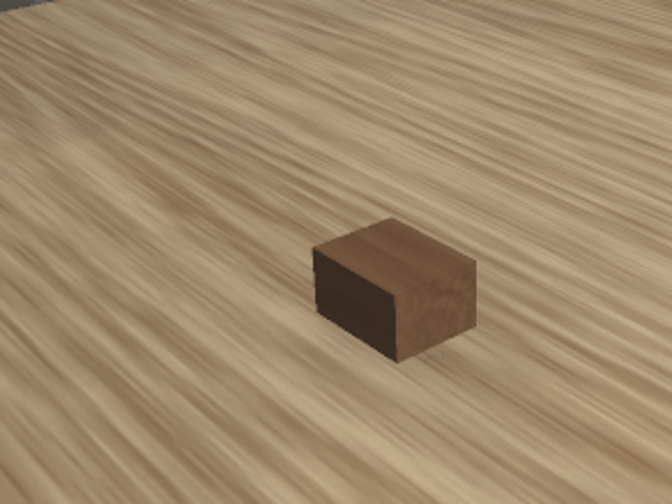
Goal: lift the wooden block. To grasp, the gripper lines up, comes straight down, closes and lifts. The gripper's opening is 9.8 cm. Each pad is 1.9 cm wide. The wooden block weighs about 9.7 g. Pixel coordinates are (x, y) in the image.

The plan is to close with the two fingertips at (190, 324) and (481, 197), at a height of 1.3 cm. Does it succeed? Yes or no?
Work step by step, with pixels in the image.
Way in: clear.
The fingers overlap it by 0.6 cm from their tips.
Width at the pads: 2.5 cm
Once gripped, the pads press on it head-on.
Weight: about 9.7 g
Center of mass: (394, 287), 1.3 cm horizontally from the middle of where it's gripped
The pads can hold that.
Answer: Yes
